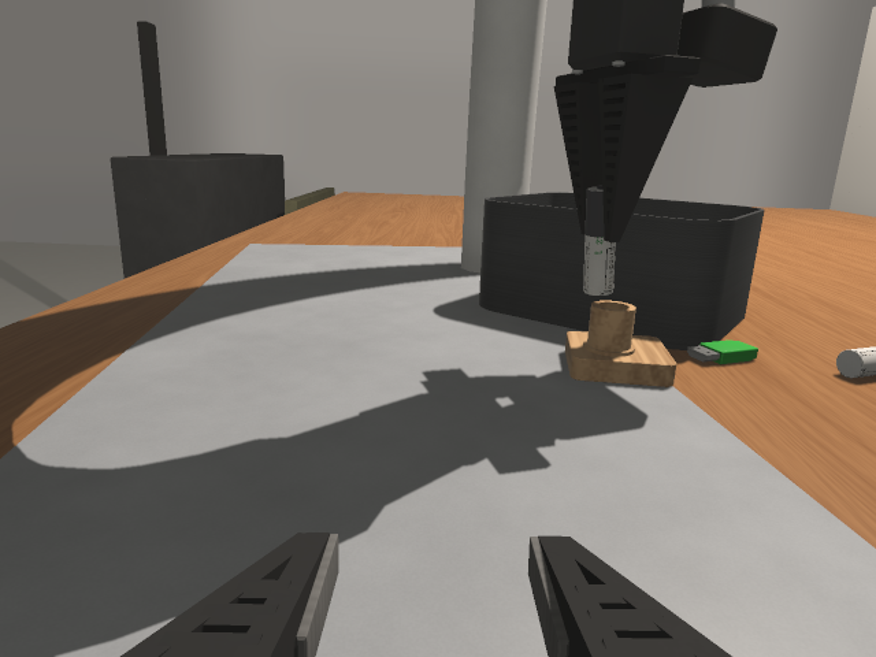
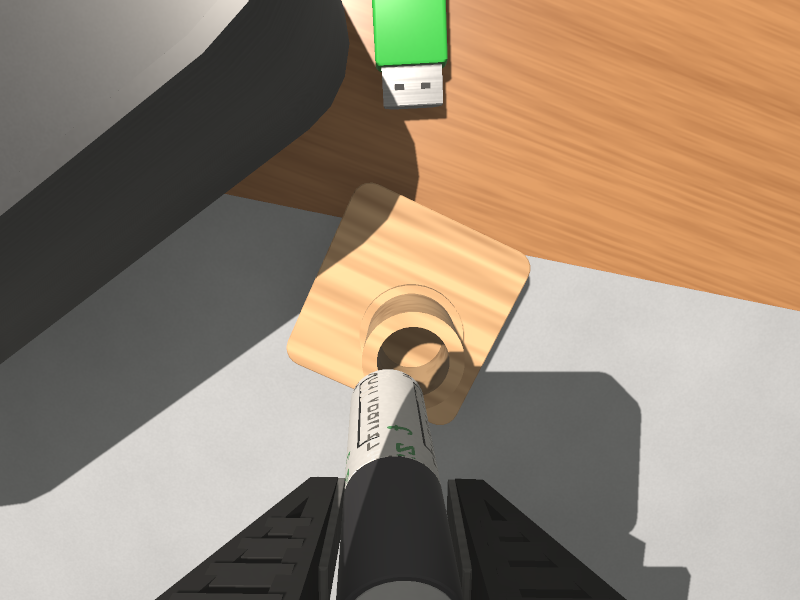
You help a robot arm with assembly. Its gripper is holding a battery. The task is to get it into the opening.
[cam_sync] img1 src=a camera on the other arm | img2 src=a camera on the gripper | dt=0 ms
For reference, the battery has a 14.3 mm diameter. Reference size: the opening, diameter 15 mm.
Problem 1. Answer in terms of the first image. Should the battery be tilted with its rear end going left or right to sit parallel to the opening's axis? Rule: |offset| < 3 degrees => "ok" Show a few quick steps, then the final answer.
Tip at [598, 291]
50 mm back along its center line: [602, 188]
If it were straight, that would be at [609, 187]
The difference has a component of 7.0 px left
At about 2.22 px/mm, that's 7.0 / 2.22 = 3.2 mm
Its rear end leans asin(3.2 / 50) = 4° that way, so its tip points right
Answer: right
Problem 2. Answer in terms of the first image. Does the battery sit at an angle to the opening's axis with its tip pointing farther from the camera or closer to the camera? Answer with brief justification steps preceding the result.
If it were straight, the battery would be seen about 78° from end-on
It's seen about 72° from end-on
Its rear end leans 78 - 72 = 6° closer to the camera, so its tip points farther from the camera
Answer: farther
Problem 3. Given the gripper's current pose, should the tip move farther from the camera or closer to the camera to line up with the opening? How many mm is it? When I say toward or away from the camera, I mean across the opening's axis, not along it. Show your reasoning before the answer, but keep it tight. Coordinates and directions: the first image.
The first image: tip at [598, 291], opening at [613, 305]
The second image: tip at [387, 401], opening at [413, 362]
Let g be the gap along the axis, d the offset away from the first image's camera, and s the offset to the right in the first image
s ≈ -8.0 mm
In the first image it looks 6.1 mm out along the axis: 0.97 g + 0.23 d = 6.1
In the second image it looks -5.6 mm across the axis (right is positive): -0.79 d + 0.62 s = -5.6
Solving: g = 6.1 mm, d = 0.8 mm
Answer: closer, 0.8 mm
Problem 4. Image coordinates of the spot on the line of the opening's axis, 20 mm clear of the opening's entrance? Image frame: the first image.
[618, 265]
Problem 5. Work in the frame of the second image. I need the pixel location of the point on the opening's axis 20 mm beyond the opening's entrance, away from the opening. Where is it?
[416, 399]
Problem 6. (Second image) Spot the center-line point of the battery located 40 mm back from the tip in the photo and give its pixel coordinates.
[396, 558]
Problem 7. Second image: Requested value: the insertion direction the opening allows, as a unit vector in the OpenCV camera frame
[0.00, -0.19, 0.98]
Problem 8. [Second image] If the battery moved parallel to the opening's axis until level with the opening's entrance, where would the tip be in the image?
[388, 390]
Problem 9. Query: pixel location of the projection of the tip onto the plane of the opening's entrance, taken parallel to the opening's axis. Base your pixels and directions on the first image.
[596, 303]
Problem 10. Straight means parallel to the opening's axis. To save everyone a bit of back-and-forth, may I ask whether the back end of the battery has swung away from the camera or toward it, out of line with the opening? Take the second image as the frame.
Away
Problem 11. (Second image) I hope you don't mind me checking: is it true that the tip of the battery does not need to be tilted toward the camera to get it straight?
Yes
